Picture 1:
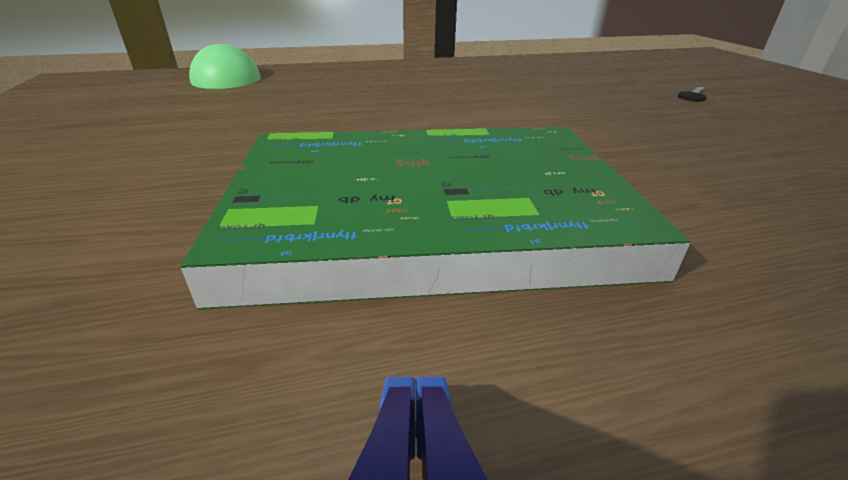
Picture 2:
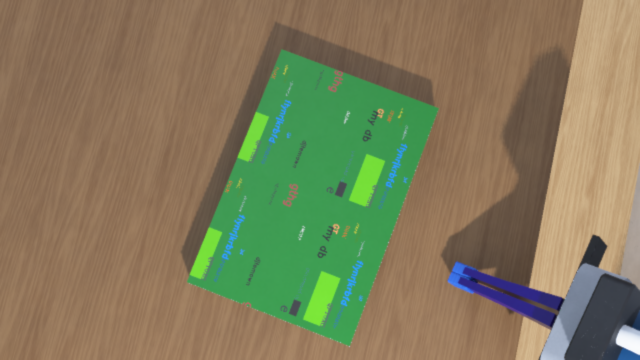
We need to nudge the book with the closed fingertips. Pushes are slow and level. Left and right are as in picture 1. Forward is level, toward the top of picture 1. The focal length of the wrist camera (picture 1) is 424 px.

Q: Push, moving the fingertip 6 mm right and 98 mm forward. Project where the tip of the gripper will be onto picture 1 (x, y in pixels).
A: [430, 226]

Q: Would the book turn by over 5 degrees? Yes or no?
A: No

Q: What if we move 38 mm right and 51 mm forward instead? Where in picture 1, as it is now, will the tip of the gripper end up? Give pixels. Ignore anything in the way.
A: [512, 292]

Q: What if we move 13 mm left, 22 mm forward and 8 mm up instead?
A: [377, 330]
